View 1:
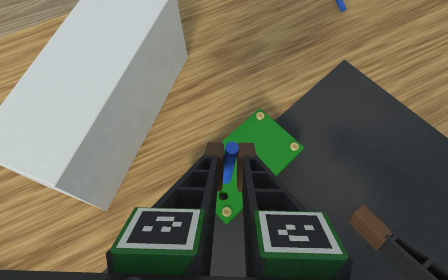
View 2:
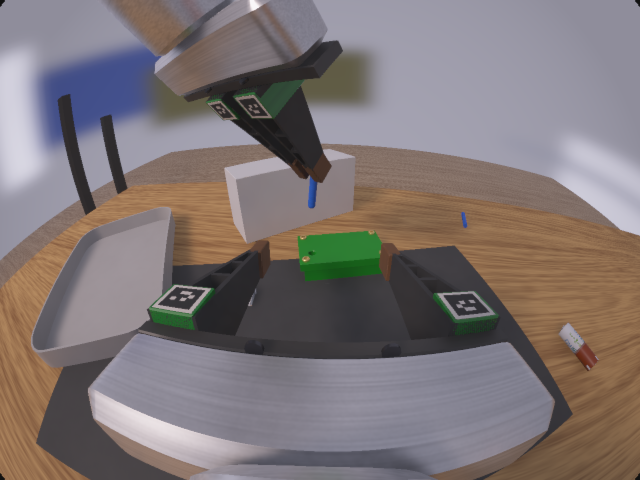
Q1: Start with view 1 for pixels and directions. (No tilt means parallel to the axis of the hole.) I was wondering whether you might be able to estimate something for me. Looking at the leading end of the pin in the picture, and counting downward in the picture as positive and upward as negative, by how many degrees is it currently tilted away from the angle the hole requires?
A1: +4°
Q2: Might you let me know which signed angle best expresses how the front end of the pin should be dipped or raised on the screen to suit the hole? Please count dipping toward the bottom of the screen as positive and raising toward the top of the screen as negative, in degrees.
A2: -4°
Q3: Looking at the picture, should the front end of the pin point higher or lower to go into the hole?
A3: higher
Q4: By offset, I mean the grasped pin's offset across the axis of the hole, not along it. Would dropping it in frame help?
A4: No
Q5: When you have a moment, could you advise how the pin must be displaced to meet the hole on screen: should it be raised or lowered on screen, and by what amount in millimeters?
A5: Raised, 1 mm
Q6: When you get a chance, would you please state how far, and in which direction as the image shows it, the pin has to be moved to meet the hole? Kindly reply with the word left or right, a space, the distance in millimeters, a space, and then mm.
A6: left 2 mm
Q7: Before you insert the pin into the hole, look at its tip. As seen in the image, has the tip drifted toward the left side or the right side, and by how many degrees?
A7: The left side, 4 degrees
